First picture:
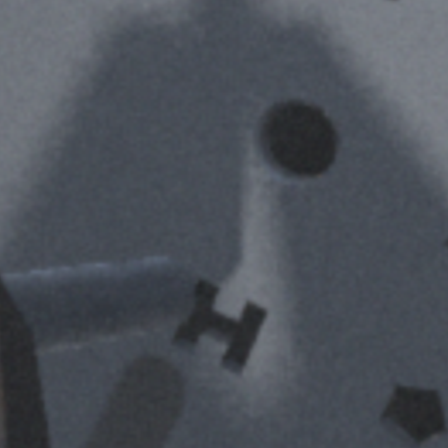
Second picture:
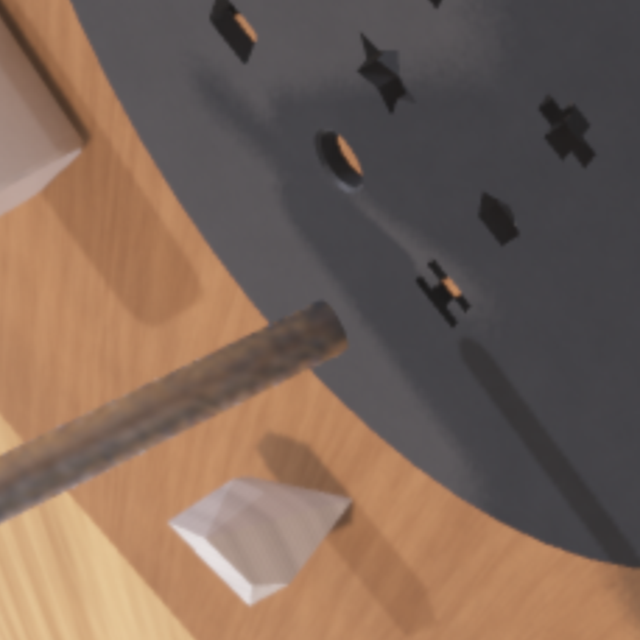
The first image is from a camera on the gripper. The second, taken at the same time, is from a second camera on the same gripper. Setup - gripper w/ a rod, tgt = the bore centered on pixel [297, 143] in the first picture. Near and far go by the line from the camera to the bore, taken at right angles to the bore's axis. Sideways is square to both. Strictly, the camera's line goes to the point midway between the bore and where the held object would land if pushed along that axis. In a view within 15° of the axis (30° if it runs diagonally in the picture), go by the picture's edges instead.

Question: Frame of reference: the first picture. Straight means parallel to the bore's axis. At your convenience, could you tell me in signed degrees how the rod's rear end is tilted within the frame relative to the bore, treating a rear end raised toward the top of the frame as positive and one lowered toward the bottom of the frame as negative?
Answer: +7°
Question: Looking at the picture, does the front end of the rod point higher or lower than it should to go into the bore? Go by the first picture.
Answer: lower
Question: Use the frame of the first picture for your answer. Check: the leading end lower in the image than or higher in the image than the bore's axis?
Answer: Lower
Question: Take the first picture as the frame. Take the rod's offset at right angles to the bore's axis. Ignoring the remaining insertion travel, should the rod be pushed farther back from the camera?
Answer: No.
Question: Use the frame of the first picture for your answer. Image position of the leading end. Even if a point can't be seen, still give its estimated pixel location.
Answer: (160, 293)
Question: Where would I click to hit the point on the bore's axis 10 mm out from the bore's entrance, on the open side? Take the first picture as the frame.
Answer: (244, 169)
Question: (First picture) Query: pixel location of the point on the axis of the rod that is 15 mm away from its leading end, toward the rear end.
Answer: (56, 309)
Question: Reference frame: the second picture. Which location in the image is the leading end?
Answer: (332, 325)
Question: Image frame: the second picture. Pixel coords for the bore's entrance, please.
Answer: (338, 161)
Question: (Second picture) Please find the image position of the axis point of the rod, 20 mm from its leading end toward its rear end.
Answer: (77, 451)
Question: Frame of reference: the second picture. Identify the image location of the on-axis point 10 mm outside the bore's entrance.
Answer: (229, 227)
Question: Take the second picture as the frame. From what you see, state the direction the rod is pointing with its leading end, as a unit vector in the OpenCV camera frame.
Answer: [0.78, -0.48, 0.41]
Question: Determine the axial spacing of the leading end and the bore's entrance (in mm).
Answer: 7.5 mm
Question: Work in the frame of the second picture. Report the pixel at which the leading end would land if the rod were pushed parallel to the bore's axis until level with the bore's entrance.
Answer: (409, 274)
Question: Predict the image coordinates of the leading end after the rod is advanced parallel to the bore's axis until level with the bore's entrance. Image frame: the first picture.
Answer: (203, 268)
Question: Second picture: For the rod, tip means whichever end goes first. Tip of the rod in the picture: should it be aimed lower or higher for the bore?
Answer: higher
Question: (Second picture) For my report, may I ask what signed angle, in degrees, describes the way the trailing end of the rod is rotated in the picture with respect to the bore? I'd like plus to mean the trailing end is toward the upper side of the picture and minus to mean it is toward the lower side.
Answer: +7°
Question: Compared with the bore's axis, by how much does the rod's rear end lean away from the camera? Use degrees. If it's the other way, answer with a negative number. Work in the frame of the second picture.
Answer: 5
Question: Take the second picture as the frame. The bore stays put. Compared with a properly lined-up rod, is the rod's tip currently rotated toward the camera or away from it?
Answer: The tip is rotated 5° toward the camera.
